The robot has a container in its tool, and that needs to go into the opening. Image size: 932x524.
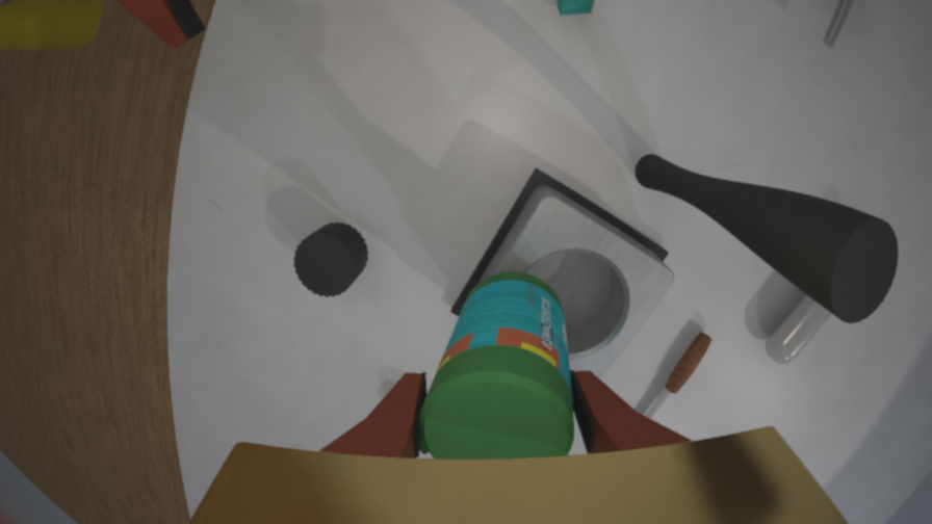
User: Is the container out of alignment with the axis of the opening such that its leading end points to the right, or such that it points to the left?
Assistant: right
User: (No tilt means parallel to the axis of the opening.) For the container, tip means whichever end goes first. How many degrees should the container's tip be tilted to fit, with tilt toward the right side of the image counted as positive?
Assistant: -5°
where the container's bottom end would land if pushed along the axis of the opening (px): [513, 313]
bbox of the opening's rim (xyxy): [513, 253, 625, 356]
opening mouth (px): [570, 307]
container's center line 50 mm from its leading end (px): [503, 384]
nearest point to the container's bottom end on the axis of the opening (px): [572, 311]
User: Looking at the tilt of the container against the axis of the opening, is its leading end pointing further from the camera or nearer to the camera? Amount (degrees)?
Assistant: further, 1°
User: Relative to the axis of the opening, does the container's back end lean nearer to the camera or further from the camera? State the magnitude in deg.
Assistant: nearer, 1°
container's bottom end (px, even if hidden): [513, 317]
